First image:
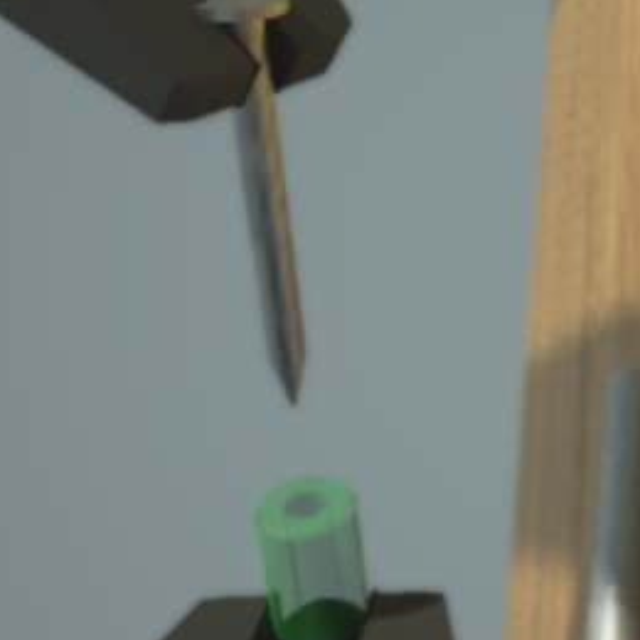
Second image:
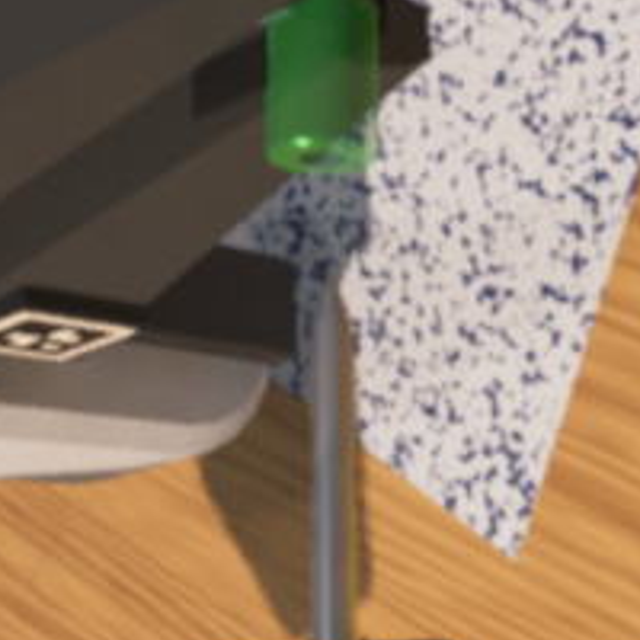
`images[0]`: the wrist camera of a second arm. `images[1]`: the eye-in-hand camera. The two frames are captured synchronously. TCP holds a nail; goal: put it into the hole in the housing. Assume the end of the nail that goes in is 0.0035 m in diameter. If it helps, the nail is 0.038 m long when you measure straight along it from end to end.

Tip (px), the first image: (293, 405)
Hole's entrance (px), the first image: (305, 504)
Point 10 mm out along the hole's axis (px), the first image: (292, 416)
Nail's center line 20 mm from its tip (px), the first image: (266, 206)
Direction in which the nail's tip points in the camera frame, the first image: [0.01, 0.90, 0.44]
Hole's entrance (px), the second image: (323, 160)
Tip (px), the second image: (332, 274)
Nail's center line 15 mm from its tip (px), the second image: (333, 453)
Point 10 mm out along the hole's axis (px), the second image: (322, 273)
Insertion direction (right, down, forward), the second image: [-0.04, -0.96, 0.27]
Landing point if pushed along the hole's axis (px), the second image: (332, 156)
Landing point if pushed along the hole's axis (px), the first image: (306, 496)
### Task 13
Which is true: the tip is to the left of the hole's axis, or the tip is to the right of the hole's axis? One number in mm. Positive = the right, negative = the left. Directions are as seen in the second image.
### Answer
1
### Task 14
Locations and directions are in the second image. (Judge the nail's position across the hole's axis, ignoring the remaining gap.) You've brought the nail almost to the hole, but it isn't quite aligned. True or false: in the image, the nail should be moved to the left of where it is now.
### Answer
True
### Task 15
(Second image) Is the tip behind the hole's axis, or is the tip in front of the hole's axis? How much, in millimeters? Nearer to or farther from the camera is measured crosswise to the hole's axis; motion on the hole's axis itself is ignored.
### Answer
In front, 1 mm
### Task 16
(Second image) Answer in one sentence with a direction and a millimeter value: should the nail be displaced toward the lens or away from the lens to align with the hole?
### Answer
It should be displaced 1 mm away from the lens.
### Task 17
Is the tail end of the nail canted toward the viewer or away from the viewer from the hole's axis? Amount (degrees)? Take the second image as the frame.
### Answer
0°
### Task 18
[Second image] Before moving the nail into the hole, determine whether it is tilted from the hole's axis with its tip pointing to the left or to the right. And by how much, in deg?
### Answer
Left, 1°
